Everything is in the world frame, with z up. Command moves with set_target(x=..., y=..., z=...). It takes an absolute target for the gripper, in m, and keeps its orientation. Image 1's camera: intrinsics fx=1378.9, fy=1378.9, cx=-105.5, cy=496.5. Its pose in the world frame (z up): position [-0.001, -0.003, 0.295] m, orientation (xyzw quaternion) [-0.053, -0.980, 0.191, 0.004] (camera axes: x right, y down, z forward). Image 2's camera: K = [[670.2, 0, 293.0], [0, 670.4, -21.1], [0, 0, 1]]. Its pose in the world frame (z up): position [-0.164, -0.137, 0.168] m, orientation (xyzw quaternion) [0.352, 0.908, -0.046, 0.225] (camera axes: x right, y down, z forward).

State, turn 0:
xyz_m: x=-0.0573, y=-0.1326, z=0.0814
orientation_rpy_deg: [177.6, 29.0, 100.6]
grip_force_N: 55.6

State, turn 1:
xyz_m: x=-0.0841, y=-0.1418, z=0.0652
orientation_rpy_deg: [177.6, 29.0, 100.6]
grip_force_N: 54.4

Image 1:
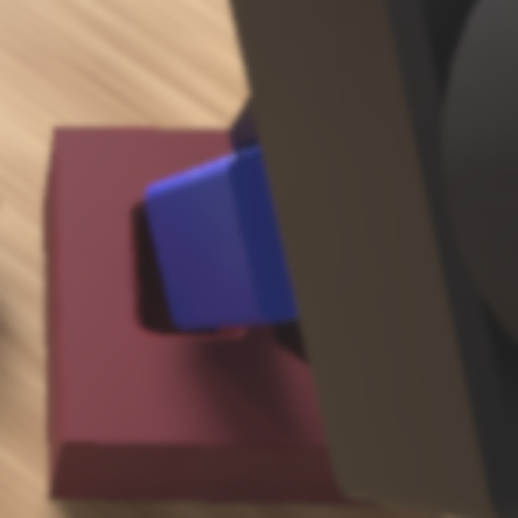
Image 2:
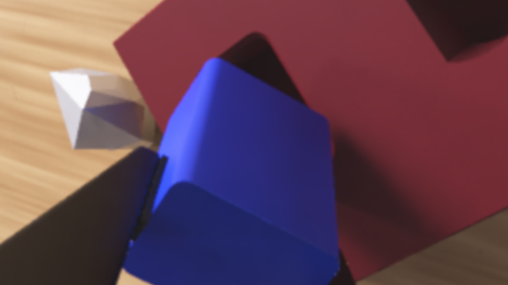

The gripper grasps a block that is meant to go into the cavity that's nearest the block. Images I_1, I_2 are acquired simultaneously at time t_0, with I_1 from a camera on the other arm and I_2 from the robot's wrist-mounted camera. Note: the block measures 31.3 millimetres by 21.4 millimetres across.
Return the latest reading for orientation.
[177.6, 29.0, 100.6]

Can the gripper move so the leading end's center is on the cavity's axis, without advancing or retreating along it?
set_target(x=-0.0824, y=-0.1427, z=0.0652)

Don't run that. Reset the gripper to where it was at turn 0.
set_target(x=-0.0573, y=-0.1326, z=0.0814)
